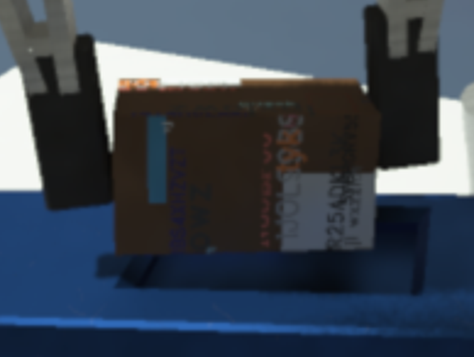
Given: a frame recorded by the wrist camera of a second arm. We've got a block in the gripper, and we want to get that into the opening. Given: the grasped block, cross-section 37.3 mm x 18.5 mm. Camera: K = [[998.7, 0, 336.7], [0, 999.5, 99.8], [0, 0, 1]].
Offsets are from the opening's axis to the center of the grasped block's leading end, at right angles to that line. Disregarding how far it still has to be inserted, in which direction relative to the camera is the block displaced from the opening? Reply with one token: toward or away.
away

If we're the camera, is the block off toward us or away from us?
away from us

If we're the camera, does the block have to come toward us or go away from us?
toward us

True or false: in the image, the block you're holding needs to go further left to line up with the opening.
False

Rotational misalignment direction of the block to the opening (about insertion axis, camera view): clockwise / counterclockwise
counterclockwise

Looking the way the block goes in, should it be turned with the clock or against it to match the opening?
With it

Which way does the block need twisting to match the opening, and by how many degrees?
Clockwise, 17°

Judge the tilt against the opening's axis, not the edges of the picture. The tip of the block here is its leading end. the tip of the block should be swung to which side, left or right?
right

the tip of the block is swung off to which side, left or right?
left

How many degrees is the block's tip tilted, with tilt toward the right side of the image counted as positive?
-7°

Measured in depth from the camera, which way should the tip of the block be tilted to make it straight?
Away from the camera

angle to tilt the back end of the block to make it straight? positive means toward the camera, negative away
+4°
